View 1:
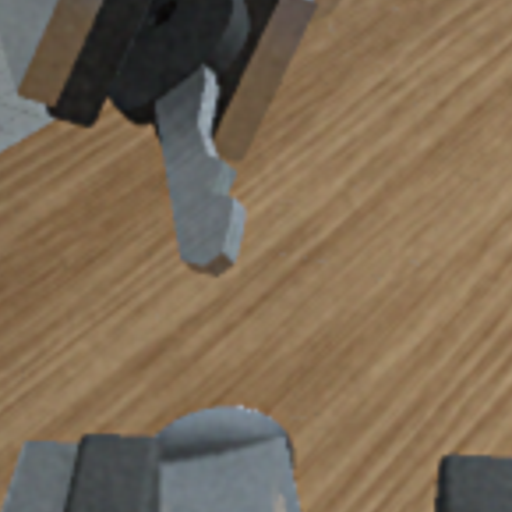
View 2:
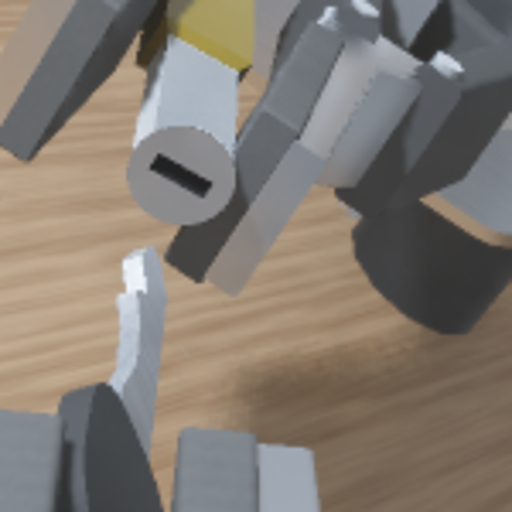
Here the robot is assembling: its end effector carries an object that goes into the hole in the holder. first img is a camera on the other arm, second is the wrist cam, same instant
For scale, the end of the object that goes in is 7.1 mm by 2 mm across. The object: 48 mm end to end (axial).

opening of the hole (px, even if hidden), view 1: (215,470)
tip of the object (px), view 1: (219,264)
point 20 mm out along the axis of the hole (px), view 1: (188,302)
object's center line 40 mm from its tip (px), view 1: (175,40)
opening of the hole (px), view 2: (181,175)
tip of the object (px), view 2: (148,256)
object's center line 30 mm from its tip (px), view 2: (122,445)
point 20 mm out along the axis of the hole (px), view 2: (170,266)
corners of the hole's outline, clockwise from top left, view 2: (158,152), (213,183), (203,198), (148,168)
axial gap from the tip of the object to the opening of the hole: 23.1 mm
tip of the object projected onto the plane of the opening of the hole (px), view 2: (162,153)
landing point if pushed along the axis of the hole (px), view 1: (256,452)
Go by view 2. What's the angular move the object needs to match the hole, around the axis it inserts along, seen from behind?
40 degrees counterclockwise
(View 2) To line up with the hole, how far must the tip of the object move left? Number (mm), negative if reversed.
-2.5
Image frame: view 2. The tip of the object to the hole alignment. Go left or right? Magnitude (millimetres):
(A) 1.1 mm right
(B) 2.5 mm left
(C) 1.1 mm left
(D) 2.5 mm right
D
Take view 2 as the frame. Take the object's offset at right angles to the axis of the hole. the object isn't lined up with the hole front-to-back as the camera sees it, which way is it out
forward, toward the camera
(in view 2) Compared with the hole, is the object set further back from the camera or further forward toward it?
Further forward
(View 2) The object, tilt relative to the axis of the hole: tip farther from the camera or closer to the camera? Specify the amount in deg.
0°
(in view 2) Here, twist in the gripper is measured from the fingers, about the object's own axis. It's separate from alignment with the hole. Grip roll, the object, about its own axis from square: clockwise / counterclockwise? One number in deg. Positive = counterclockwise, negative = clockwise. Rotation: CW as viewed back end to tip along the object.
25
